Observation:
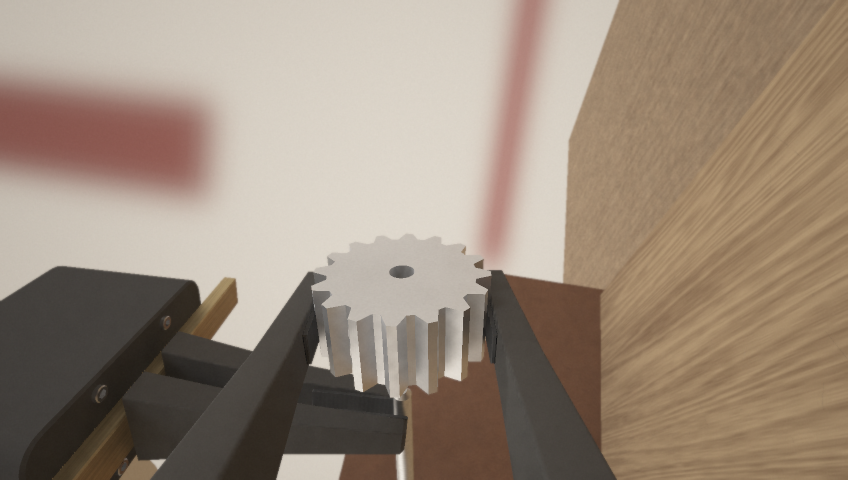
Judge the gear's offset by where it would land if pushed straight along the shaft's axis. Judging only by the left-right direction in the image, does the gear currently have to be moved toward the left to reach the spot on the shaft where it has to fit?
Yes
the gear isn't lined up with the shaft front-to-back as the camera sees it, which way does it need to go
back, away from the camera
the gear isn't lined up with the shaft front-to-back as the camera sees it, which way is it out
forward, toward the camera
